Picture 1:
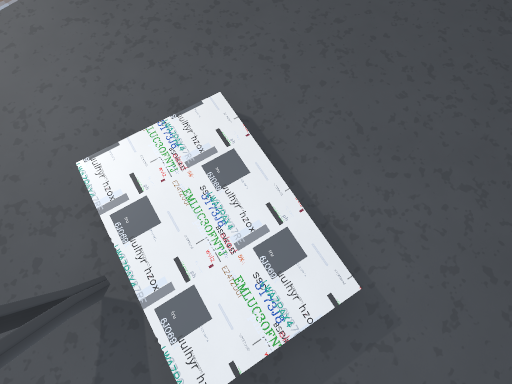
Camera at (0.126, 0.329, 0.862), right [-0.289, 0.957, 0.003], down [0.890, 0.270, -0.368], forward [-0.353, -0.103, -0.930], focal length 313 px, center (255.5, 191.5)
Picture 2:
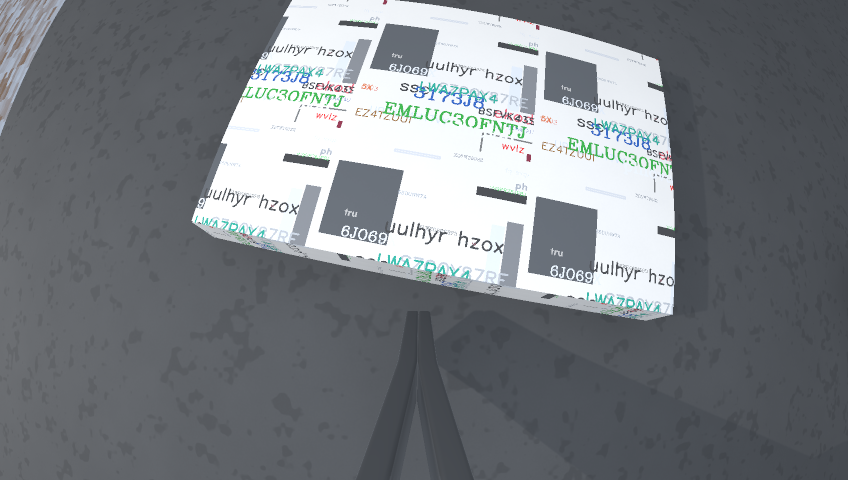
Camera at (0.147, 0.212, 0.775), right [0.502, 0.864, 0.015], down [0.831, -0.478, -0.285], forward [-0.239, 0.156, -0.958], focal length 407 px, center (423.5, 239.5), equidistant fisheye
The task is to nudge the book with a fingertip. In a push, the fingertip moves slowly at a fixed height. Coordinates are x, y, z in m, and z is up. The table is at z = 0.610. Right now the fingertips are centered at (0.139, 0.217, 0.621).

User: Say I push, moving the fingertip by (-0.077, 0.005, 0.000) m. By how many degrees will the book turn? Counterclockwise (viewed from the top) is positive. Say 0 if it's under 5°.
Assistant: -24
